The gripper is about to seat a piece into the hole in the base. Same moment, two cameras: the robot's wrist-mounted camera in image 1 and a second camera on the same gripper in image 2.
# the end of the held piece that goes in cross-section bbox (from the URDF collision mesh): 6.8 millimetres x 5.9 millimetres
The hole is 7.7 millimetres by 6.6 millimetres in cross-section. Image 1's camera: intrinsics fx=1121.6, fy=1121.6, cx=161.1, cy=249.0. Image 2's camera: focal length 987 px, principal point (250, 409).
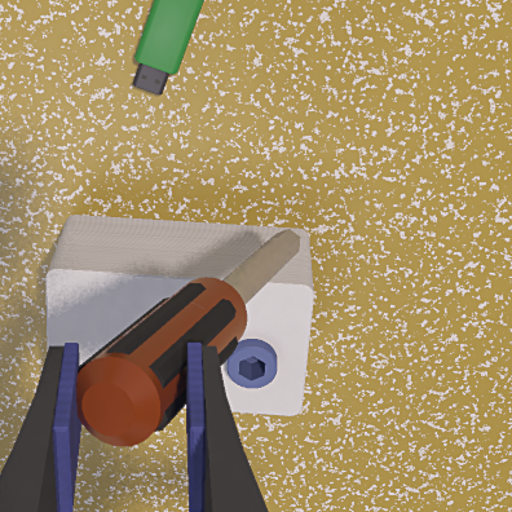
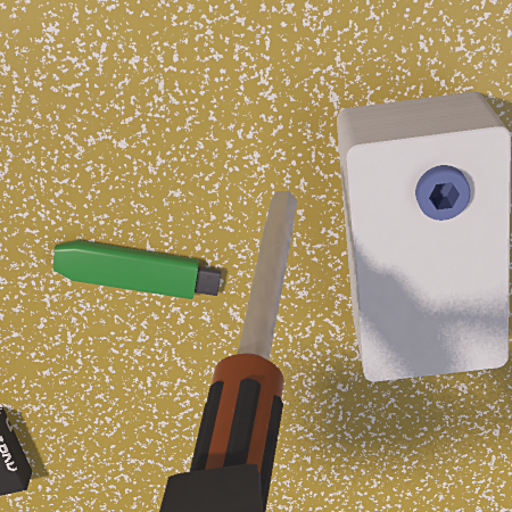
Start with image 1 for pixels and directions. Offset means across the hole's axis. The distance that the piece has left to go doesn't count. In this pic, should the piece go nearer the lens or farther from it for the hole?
Farther
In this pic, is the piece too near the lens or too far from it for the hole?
Too near
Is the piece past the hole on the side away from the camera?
No
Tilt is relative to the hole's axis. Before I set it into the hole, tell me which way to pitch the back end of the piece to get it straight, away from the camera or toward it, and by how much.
Away from the camera by 13°
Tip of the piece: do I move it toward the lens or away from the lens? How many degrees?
Toward the lens, 13°
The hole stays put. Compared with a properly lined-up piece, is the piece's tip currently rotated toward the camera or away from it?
The tip is rotated 13° away from the camera.
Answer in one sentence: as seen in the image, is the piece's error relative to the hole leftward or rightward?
Its error is rightward.
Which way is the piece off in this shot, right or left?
It's off to the right.
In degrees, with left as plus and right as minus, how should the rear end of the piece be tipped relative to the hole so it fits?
-16°
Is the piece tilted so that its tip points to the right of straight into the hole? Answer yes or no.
yes
